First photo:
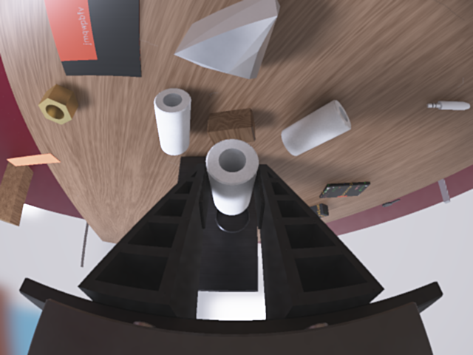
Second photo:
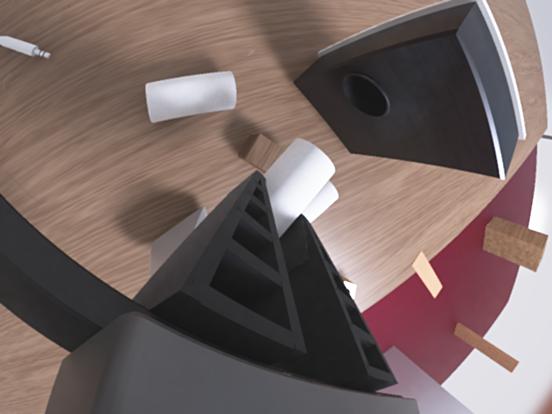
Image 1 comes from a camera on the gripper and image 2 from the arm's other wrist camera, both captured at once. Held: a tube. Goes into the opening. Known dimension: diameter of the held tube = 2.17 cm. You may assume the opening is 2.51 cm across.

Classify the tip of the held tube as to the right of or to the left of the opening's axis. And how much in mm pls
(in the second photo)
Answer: Right, 0.6 mm
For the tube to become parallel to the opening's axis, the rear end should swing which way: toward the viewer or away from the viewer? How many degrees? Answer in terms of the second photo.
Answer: 0°
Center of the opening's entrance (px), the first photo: (232, 215)
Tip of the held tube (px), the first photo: (231, 197)
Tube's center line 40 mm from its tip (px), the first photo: (232, 166)
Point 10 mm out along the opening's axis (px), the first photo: (232, 211)
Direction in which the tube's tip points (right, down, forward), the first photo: [-0.01, 0.41, 0.91]
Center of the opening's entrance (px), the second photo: (364, 96)
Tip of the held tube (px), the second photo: (314, 156)
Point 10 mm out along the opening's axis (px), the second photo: (353, 109)
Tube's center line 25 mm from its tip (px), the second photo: (276, 200)
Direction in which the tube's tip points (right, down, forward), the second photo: [0.65, -0.76, 0.06]
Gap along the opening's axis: 40.6 mm
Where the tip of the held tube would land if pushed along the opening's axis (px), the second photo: (365, 98)
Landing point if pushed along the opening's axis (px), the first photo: (231, 215)
